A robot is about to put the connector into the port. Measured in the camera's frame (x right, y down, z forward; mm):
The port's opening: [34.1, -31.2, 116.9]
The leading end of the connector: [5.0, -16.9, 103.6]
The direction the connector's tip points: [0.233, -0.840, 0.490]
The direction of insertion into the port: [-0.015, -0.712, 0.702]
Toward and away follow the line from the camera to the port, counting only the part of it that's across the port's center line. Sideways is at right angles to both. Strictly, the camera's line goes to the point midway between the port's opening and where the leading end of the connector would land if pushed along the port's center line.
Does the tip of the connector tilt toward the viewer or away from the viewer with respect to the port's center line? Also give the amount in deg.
Toward, 9°
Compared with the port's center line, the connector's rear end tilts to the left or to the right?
Left
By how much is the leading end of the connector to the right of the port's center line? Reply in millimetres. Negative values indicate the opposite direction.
-28.0
